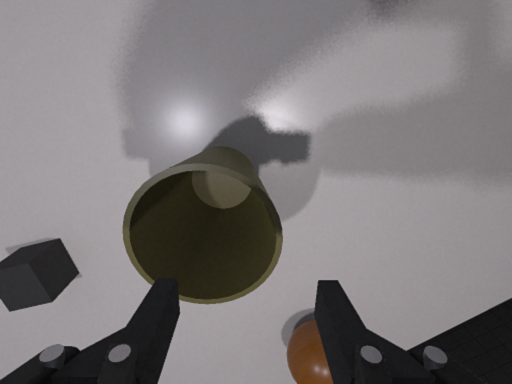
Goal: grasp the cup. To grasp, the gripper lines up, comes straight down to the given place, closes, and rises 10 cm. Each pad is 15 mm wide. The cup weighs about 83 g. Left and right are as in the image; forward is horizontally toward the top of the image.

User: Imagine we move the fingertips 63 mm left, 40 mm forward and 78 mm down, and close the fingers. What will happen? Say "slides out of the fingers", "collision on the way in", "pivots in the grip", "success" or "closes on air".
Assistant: collision on the way in

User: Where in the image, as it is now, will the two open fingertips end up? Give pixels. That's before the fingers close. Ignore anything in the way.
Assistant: [90, 139] and [176, 141]
